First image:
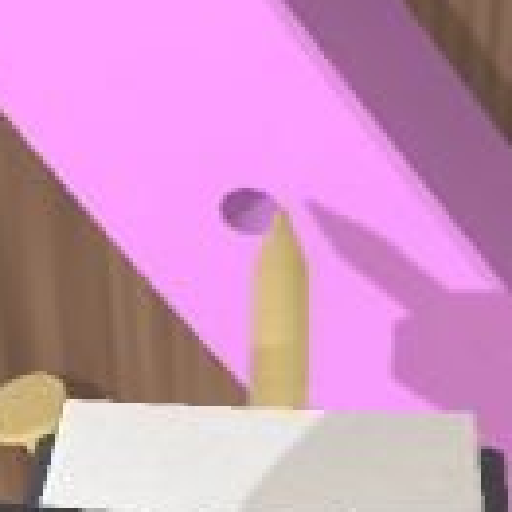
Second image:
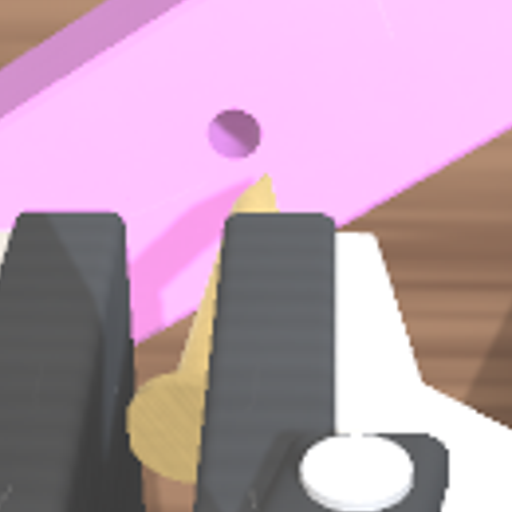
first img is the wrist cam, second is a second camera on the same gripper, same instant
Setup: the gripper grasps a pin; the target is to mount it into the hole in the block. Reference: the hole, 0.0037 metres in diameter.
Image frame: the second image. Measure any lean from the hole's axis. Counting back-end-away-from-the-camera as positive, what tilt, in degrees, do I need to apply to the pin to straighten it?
-7 degrees

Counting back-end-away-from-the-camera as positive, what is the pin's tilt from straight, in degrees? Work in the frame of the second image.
7 degrees

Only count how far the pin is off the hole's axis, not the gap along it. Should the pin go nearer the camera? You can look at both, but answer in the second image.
Yes

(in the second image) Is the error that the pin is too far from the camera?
Yes

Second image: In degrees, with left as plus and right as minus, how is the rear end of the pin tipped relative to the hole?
+6°

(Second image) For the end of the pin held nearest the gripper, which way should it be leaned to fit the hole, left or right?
right

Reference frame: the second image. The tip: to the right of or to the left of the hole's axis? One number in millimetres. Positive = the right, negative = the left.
2.5

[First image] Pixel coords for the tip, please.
(281, 207)

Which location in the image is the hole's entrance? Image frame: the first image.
(250, 211)

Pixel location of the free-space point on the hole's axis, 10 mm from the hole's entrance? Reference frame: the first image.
(225, 324)

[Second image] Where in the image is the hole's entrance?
(234, 134)

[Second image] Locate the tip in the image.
(267, 176)

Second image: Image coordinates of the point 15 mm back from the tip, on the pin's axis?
(228, 301)

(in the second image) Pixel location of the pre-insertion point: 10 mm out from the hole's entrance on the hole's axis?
(225, 196)

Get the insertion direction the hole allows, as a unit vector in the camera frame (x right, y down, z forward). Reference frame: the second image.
[-0.01, -0.42, 0.91]

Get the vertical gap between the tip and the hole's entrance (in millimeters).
2.1 mm

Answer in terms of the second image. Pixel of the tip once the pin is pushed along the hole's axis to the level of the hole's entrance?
(268, 163)

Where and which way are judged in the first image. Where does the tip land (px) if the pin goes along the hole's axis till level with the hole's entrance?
(286, 185)

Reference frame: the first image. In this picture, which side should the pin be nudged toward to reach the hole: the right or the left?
It should be nudged toward the left.

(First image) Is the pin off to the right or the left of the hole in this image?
The right
